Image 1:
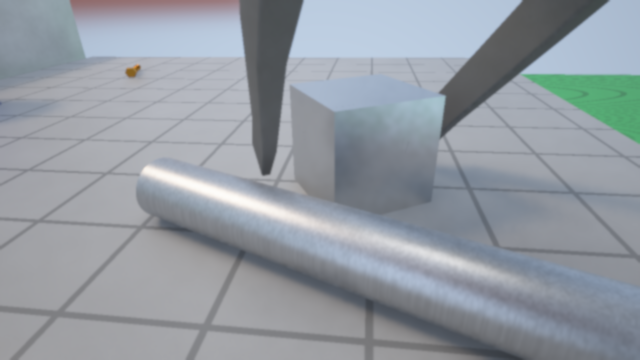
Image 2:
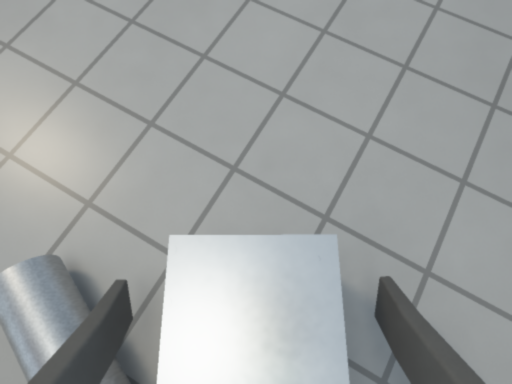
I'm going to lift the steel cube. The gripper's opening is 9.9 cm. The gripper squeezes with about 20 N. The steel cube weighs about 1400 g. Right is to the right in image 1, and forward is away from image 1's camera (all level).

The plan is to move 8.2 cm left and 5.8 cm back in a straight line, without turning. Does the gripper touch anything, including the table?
Yes.
